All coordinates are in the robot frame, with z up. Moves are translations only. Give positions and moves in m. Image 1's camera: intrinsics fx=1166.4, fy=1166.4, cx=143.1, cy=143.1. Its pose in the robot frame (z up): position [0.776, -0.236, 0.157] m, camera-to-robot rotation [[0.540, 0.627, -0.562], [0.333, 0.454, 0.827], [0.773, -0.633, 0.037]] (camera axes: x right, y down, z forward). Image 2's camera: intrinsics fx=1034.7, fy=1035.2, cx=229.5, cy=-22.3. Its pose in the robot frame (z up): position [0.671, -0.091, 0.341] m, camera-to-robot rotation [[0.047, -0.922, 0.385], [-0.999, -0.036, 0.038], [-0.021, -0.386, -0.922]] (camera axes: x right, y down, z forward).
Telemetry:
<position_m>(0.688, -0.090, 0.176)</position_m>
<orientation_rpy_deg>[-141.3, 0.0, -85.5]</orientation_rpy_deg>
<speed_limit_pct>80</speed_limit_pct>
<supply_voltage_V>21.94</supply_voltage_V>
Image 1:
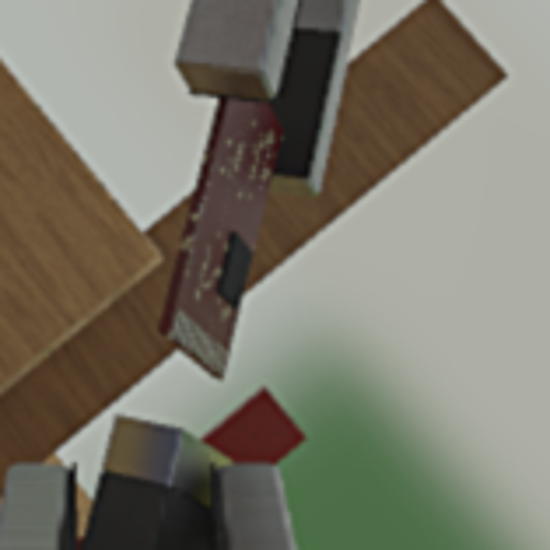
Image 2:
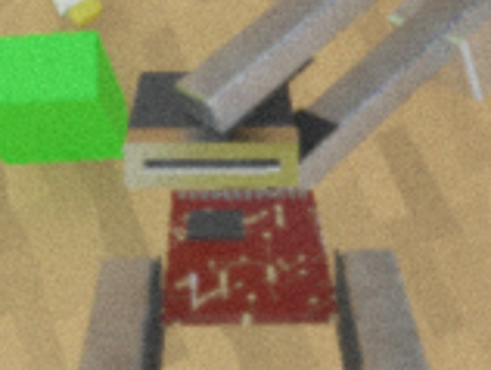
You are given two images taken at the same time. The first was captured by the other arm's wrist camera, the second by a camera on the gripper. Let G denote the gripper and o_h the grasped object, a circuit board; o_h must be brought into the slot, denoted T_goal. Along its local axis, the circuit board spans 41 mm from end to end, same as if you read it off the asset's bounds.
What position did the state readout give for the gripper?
(0.688, -0.090, 0.176)
